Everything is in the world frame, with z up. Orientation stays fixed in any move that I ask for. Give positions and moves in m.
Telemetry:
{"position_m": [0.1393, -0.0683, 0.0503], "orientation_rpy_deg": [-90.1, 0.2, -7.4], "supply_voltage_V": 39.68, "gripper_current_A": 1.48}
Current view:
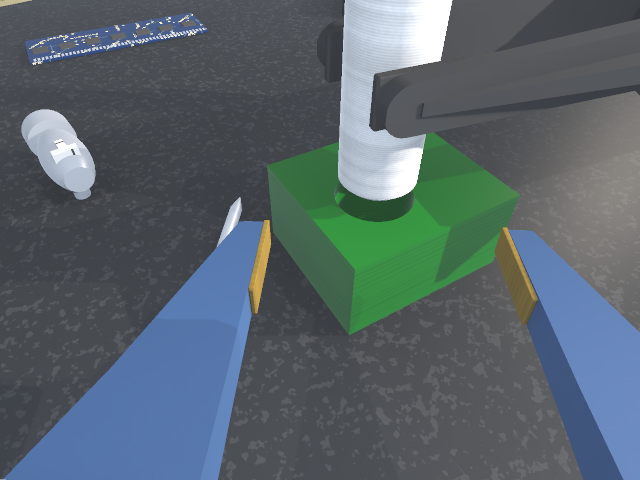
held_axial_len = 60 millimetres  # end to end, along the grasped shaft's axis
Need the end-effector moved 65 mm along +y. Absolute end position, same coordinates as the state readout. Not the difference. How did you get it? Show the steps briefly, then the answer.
Now at [0.1393, -0.0683, 0.0503]
Move by [0.0000, 0.0650, 0.0000]
x: 0.1393 + 0.0000 = 0.1393
y: -0.0683 + 0.0650 = -0.0033
z: 0.0503 + 0.0000 = 0.0503
Answer: [0.1393, -0.0033, 0.0503]
